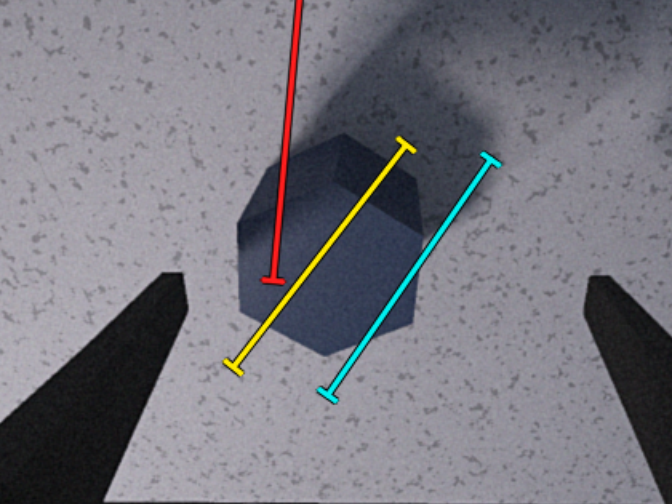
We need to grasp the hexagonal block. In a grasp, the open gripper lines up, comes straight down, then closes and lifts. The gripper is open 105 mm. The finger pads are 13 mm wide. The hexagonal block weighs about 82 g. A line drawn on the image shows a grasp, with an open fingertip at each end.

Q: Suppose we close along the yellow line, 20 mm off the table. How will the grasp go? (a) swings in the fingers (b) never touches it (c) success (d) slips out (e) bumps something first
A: c
